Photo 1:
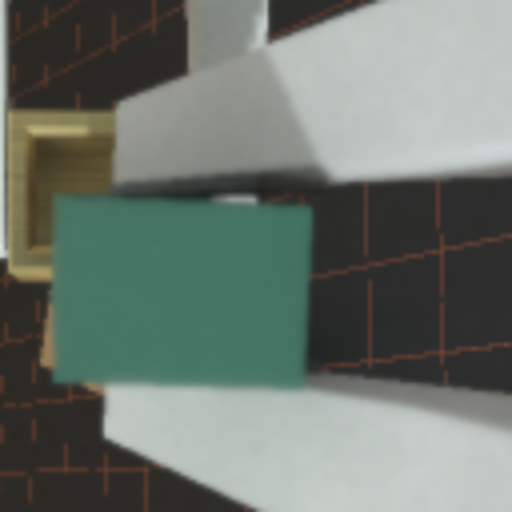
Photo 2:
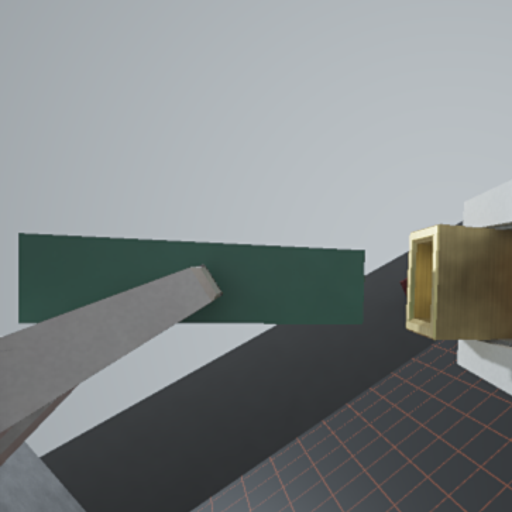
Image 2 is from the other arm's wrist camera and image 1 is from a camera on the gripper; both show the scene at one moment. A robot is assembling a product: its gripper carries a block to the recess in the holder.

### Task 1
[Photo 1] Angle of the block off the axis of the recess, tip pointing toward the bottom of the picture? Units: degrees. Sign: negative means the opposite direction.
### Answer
-6
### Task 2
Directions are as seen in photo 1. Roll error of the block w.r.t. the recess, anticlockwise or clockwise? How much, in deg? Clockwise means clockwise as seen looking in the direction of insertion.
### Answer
2 deg clockwise
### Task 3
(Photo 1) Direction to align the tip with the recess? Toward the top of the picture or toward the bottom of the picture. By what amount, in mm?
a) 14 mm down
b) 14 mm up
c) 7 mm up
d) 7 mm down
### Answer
c
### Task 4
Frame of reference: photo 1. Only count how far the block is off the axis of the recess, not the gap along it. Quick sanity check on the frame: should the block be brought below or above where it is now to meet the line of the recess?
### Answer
Above
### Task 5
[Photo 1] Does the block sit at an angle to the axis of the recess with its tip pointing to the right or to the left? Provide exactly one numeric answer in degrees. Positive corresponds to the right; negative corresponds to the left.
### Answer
-1
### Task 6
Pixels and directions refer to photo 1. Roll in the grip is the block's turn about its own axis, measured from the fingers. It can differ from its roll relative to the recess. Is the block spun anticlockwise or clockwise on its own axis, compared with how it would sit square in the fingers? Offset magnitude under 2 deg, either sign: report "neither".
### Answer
neither
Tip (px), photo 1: x=124, y=248
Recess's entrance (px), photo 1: x=106, y=190
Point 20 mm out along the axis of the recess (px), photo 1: x=114, y=168
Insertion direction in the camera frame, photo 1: [-0.04, 0.04, 1.00]
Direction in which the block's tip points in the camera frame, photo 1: [-0.05, -0.06, 1.00]
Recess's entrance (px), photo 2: x=420, y=281
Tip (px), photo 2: x=361, y=285
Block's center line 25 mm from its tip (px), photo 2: x=227, y=282
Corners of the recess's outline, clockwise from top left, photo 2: x=412, y=243, x=432, y=239, x=428, y=323, x=409, y=318
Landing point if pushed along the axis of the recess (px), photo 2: x=409, y=287
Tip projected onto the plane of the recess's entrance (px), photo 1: x=119, y=253
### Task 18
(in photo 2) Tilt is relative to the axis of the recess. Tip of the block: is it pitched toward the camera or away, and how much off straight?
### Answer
Toward, 6°
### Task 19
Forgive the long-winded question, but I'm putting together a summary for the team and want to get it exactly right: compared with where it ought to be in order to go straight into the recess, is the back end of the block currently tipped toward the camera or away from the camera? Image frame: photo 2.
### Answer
Away
